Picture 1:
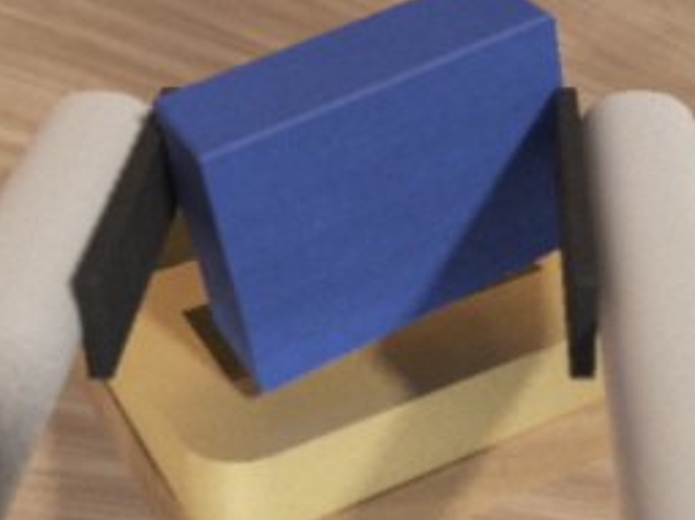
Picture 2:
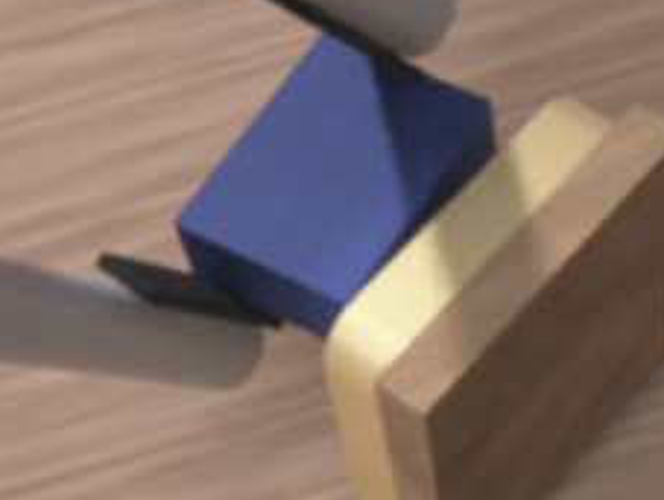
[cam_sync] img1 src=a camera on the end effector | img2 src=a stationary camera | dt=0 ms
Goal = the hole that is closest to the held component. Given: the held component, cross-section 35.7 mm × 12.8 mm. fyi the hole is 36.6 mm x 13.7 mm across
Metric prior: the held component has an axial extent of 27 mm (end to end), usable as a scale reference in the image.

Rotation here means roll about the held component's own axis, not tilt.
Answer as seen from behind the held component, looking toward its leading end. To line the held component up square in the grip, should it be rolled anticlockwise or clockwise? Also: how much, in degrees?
31° clockwise
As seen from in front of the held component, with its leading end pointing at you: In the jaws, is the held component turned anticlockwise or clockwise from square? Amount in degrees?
31° clockwise
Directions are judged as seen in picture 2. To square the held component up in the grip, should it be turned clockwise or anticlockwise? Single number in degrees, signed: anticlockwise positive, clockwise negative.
31
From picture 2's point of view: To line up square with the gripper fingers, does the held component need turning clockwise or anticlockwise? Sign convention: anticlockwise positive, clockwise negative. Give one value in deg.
31
